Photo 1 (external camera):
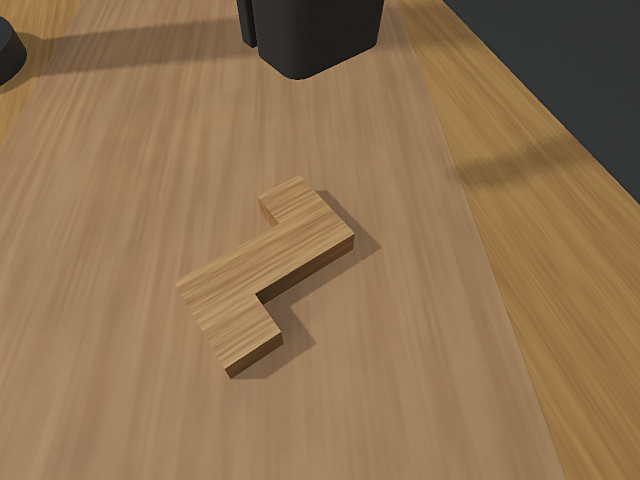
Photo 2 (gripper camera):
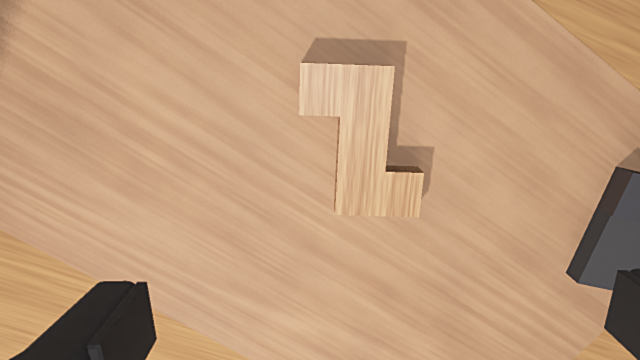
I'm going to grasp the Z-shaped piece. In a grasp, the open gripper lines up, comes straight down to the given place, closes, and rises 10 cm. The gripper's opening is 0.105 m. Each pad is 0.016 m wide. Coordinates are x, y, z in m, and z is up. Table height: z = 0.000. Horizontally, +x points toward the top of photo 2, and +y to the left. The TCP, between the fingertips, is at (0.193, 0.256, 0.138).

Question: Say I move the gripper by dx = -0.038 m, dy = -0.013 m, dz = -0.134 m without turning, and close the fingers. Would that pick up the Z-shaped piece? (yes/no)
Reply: no
